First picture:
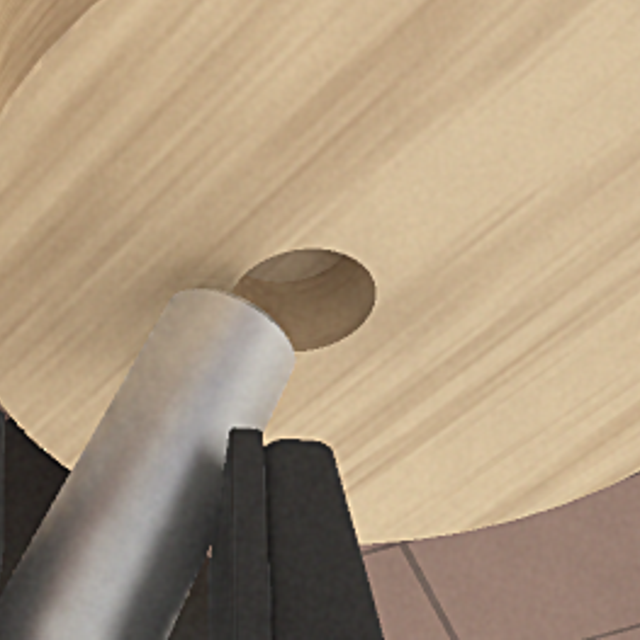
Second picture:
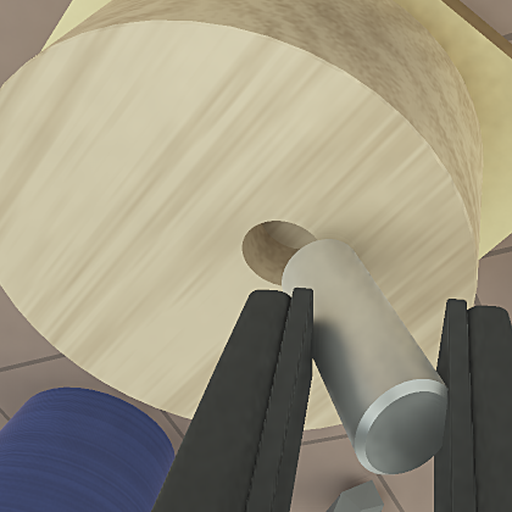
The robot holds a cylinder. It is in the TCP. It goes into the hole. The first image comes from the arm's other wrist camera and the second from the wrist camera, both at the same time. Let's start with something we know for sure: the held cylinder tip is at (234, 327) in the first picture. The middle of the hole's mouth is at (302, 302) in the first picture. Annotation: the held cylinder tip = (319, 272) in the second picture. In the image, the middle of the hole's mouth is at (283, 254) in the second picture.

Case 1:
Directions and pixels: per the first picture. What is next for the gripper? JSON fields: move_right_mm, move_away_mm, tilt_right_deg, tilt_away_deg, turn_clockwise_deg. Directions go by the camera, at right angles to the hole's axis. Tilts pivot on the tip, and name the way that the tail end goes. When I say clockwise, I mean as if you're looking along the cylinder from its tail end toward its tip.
{"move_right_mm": 6.2, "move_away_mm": 1.4, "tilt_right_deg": 31, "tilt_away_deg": -6, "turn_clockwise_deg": 0}
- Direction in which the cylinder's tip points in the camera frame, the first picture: [0.44, -0.65, 0.63]
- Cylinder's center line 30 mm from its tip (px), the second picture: (395, 408)
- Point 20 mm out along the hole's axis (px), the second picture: (239, 360)
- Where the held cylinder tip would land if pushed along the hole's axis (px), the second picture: (324, 259)
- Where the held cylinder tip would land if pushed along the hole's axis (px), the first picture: (230, 302)

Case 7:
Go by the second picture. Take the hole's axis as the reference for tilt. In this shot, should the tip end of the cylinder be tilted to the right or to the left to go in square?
It should be tilted to the right.

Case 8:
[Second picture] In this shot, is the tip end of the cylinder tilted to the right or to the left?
It's tilted to the left.
